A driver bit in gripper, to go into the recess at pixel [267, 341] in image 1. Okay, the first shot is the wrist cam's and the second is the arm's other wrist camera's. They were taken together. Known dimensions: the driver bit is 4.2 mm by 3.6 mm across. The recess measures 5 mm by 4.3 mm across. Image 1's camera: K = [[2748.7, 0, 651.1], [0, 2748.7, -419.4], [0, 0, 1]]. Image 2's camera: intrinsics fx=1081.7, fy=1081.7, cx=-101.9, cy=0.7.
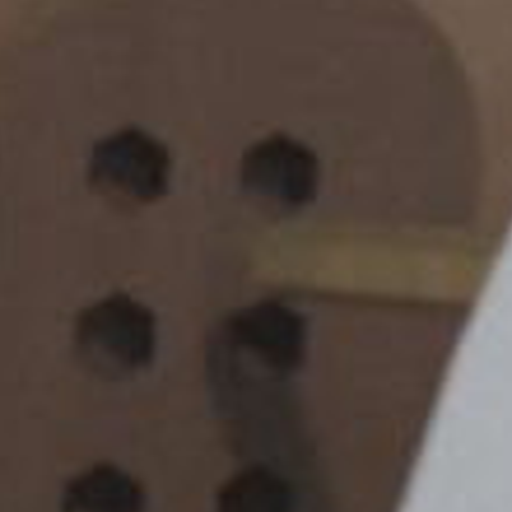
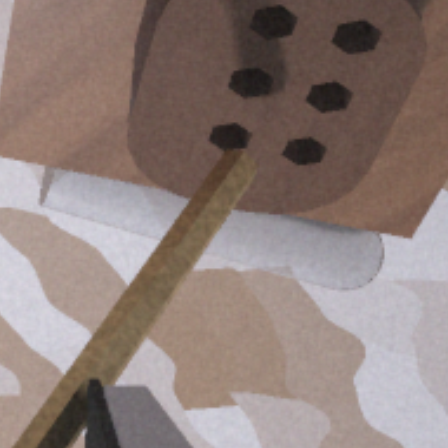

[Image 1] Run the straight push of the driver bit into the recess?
Not yet. Tilt the driver bit's rear end 25 degrees left, pivoting on its tip. Twist it 3 degrees clockwise, as seen from its rear end. Shift the driver bit 0.48 cm down in the image. Then slide it straight in.
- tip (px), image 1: (281, 259)
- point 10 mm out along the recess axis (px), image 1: (279, 358)
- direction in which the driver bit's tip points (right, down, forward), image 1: [-0.60, 0.16, 0.79]
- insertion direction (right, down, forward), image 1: [-0.20, 0.18, 0.96]
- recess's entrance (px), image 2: (250, 82)
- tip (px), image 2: (241, 162)
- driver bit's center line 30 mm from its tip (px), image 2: (98, 367)
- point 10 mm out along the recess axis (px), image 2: (252, 151)
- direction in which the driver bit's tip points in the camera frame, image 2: [0.61, -0.53, 0.59]
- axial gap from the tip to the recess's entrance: 0.73 cm
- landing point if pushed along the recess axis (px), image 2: (240, 112)
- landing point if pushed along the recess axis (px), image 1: (272, 252)
